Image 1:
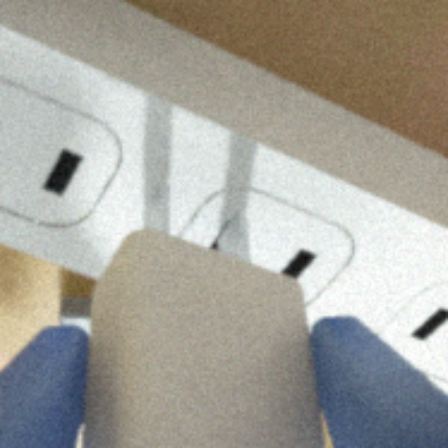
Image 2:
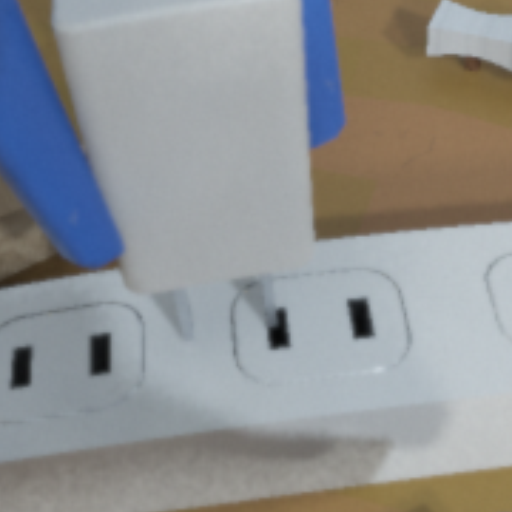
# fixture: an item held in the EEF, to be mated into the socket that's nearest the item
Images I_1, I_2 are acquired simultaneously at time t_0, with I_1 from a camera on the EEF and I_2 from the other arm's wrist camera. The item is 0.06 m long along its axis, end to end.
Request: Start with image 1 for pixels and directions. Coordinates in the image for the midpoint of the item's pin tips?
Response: (194, 211)

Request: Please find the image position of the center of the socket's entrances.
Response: (261, 254)

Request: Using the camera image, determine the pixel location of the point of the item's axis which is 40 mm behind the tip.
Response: (201, 426)

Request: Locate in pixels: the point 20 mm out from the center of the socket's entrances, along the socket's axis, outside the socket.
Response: (270, 350)

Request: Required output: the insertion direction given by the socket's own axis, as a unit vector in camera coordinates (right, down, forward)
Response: [0.03, -0.74, 0.67]

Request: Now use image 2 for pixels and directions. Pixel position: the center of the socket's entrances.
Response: (319, 322)

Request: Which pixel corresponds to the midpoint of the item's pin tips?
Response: (229, 319)

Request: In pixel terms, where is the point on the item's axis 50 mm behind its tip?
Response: (183, 47)

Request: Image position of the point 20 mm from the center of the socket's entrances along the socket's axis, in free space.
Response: (313, 229)

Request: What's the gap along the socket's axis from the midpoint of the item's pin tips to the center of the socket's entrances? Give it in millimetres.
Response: 0.2 mm

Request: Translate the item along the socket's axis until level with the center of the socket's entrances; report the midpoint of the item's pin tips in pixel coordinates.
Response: (229, 320)

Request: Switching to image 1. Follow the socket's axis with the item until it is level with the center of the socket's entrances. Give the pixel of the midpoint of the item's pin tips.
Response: (194, 210)

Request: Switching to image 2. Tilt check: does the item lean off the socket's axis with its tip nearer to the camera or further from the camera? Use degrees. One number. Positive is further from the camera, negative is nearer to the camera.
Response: 0.0

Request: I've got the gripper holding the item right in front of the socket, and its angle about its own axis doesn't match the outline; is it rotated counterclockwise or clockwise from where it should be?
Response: It's rotated 2.7° counterclockwise from where it should be.

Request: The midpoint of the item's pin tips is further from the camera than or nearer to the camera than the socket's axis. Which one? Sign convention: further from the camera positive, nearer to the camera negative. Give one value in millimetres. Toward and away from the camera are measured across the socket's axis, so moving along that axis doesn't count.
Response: +2.9

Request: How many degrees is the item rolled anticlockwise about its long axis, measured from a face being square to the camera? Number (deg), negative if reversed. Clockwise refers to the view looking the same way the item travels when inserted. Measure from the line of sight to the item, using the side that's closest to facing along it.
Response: -1.2

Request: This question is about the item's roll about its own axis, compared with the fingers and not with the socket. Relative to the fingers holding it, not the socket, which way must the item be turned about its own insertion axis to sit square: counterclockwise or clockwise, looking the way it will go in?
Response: Counterclockwise

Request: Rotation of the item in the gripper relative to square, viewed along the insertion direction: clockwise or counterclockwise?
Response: Clockwise
